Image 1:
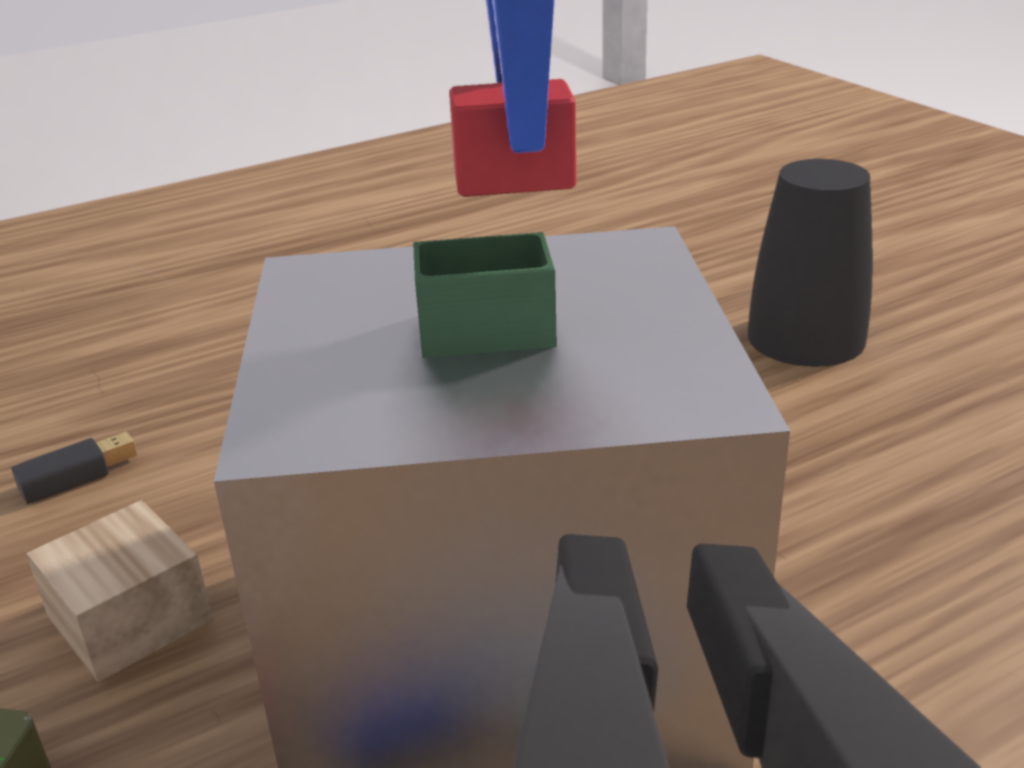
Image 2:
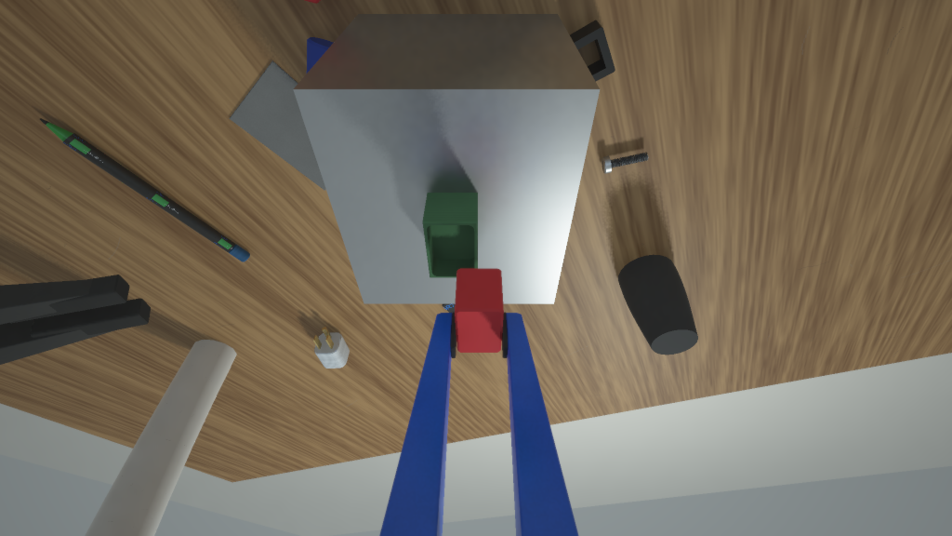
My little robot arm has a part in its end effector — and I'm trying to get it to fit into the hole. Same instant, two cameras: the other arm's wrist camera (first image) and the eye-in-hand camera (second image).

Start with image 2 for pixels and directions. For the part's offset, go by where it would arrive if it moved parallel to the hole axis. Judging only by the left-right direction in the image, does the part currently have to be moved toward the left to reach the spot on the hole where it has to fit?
Yes

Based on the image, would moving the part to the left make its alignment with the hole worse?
No

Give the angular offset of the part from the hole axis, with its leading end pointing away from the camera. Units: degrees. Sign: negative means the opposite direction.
0

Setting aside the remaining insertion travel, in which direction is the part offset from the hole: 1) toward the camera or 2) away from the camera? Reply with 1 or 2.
2

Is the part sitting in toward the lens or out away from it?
out

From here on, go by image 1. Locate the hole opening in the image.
(481, 254)

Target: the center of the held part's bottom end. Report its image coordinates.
(514, 180)

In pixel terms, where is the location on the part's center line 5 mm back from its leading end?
(513, 160)

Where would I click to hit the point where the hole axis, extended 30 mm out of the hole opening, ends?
(474, 129)

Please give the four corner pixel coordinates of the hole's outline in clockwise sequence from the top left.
(418, 242), (539, 233), (548, 266), (420, 276)

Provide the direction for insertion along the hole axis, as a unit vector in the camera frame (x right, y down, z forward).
[0.04, 0.85, 0.52]

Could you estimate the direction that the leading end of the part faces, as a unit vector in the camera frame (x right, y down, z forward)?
[0.04, 0.85, 0.52]

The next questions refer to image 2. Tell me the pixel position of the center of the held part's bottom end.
(479, 290)

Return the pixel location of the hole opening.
(452, 252)

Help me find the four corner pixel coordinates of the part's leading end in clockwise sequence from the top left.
(458, 268), (499, 268), (497, 310), (461, 310)

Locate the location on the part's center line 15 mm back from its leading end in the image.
(479, 320)

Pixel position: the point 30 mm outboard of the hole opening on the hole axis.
(447, 308)

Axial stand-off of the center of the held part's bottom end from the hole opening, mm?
13 mm

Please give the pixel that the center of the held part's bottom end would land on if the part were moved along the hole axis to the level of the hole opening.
(479, 268)

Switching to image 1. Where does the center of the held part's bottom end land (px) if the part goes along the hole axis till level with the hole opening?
(516, 232)

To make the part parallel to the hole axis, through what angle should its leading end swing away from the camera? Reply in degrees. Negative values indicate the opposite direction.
0
